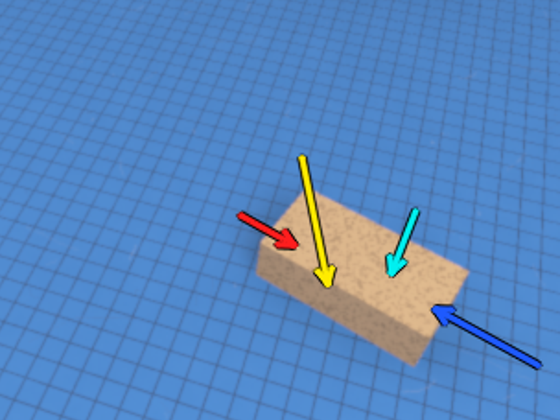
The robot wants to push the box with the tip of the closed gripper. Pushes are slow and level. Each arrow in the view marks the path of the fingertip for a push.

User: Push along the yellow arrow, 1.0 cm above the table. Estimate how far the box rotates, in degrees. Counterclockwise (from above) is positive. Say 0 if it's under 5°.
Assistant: 46
